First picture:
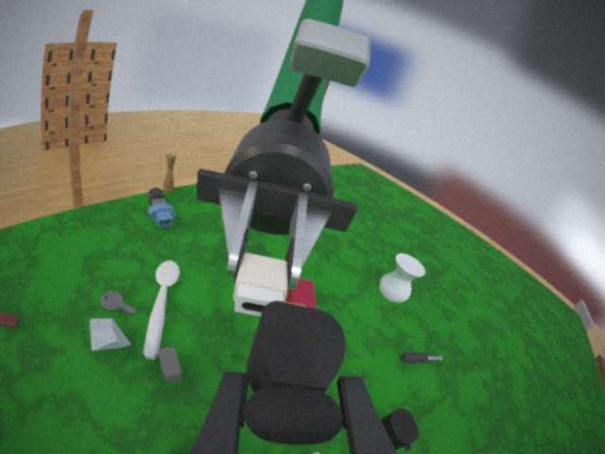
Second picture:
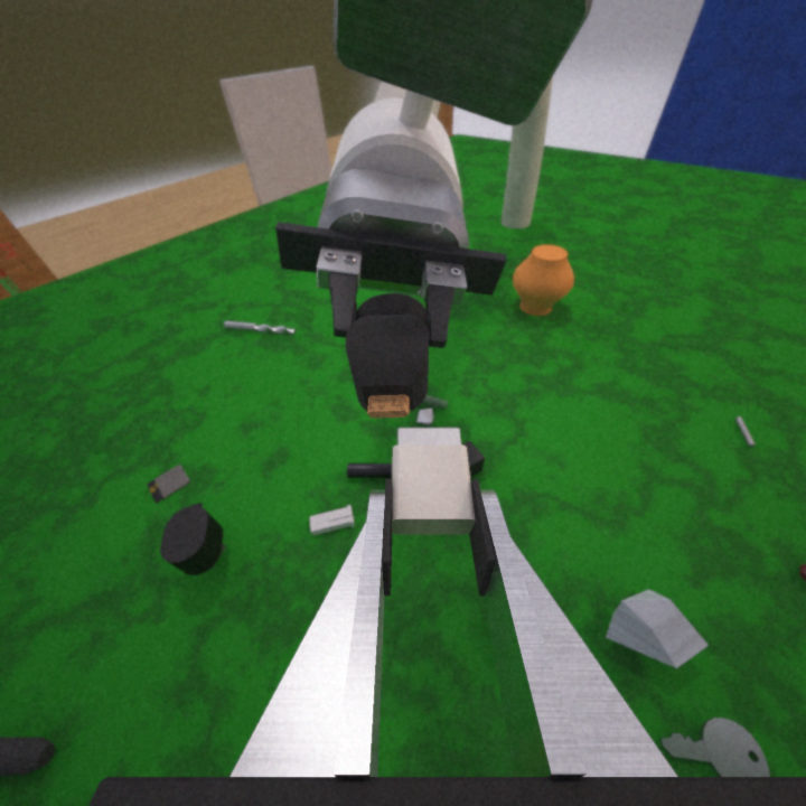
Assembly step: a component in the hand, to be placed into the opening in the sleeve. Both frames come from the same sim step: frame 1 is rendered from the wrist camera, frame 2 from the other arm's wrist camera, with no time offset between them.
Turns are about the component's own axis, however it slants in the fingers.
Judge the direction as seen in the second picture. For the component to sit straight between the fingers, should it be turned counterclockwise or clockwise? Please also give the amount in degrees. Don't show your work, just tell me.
11° clockwise
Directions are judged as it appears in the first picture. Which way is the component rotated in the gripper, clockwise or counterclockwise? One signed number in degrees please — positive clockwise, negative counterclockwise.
+11
